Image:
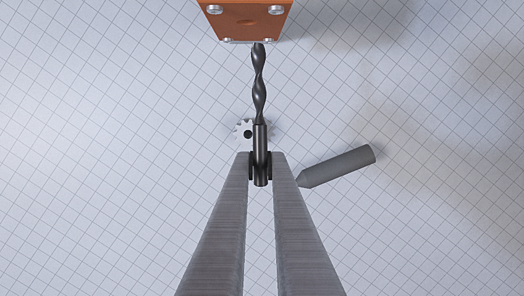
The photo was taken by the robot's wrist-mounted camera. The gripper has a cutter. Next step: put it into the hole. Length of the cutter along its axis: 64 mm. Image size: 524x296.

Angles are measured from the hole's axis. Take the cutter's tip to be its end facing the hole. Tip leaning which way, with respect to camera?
Away from the camera.

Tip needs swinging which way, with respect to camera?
Toward the camera.

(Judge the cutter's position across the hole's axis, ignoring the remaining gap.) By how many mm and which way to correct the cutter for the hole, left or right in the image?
5.0 mm left

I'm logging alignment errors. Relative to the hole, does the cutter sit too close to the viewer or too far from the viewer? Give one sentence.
It sits too far from the viewer.
